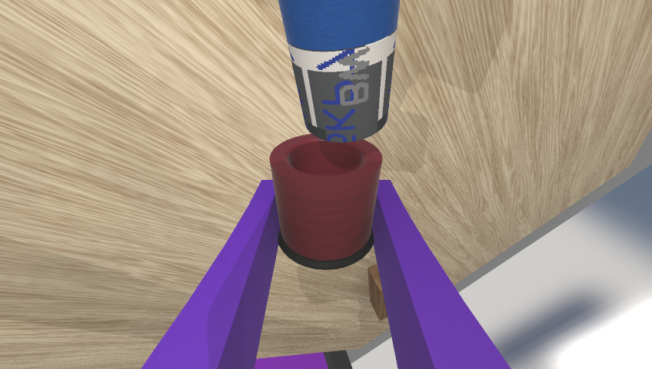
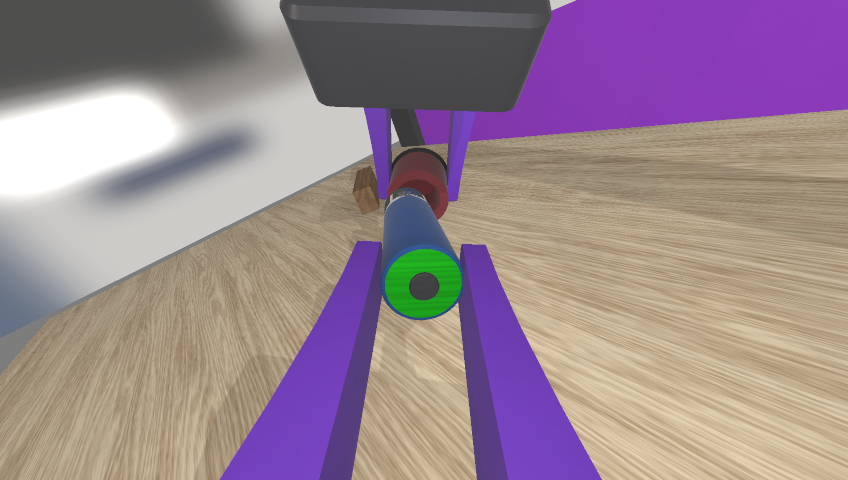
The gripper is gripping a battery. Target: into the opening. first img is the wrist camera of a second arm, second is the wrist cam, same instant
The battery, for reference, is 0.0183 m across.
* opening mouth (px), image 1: (326, 153)
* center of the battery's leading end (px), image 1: (345, 117)
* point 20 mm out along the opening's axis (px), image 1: (326, 63)
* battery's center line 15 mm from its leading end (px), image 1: (341, 42)
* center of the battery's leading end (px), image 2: (406, 209)
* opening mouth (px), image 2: (417, 200)
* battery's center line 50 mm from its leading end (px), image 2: (417, 256)
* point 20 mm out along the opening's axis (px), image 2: (416, 224)
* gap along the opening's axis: 9.3 mm
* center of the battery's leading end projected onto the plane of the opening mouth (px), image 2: (407, 198)
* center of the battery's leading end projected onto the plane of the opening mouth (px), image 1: (343, 154)
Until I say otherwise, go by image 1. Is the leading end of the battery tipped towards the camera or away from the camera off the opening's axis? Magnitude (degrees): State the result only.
away, 16 degrees
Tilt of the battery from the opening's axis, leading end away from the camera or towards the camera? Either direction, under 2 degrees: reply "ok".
away
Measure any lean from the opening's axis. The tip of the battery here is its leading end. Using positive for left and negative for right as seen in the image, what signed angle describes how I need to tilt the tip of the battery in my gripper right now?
6°
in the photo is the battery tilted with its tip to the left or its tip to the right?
right
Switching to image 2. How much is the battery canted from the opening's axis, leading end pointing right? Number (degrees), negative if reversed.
-5
